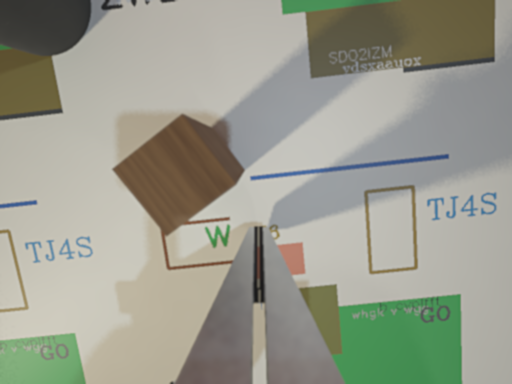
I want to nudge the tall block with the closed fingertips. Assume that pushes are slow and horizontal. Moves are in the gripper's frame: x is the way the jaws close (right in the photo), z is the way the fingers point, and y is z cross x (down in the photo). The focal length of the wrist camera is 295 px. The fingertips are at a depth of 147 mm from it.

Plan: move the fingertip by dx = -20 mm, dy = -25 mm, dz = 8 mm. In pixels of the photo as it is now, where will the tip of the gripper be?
[217, 183]

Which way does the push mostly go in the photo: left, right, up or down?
up

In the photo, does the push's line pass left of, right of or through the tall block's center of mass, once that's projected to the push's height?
Through it

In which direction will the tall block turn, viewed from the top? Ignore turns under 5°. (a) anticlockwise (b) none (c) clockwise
b

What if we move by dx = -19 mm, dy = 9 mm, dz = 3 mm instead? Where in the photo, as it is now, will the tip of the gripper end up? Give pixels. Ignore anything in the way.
[223, 247]
